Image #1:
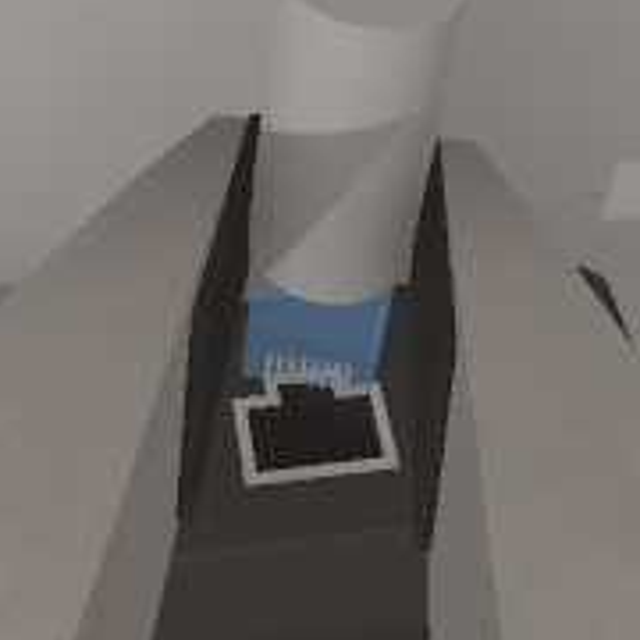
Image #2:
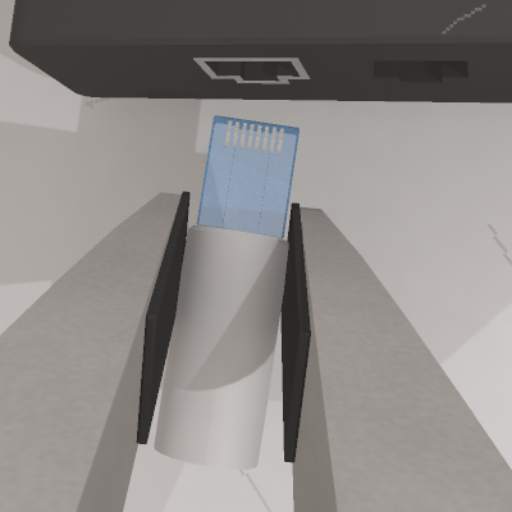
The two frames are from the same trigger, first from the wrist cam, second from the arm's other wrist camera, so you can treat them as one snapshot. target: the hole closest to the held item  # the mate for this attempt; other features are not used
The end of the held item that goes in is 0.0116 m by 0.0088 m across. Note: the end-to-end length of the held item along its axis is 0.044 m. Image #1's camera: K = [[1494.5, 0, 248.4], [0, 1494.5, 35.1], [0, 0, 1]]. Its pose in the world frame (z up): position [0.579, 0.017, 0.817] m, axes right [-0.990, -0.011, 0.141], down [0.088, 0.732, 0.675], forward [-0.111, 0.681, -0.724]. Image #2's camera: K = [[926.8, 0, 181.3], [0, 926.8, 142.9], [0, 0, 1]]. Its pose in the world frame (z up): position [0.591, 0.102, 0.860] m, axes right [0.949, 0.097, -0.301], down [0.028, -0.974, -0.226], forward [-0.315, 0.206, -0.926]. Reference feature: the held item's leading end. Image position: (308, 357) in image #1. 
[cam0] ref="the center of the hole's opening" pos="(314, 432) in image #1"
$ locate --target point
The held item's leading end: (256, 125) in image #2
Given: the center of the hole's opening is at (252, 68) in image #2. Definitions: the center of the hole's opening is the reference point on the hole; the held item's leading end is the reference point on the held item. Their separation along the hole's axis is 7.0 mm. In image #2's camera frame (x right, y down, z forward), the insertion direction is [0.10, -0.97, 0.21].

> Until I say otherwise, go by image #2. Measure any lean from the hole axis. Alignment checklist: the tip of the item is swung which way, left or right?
right
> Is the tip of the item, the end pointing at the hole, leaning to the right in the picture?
Yes
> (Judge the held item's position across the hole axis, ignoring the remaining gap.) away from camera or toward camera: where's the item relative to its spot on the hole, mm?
away from camera, 3.4 mm
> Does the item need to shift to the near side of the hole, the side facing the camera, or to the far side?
near
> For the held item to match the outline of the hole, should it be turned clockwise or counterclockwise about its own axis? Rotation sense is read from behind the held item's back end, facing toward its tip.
Counterclockwise
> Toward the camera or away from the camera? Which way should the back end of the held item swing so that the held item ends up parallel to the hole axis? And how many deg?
Toward, 4°
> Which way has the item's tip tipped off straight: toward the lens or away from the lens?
Toward the lens, by 4°.
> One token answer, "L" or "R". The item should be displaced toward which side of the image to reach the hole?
L
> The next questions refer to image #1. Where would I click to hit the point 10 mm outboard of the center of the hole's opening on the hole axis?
(319, 370)
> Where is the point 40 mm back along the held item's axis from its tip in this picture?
(367, 16)
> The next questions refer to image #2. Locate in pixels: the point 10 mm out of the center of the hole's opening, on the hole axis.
(246, 140)
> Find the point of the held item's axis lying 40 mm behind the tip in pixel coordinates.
(210, 421)
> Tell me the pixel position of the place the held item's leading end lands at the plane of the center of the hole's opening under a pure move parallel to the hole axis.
(260, 76)
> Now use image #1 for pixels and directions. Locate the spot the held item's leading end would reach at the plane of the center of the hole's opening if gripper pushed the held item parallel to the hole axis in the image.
(305, 400)
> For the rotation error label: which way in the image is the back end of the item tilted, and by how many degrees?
Right, 4°
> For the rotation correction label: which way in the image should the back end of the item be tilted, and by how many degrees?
Left, 4°
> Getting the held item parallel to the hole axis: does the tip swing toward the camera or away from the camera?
Away
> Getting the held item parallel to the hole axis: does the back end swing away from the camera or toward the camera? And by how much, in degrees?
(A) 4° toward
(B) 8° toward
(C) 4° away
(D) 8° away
A
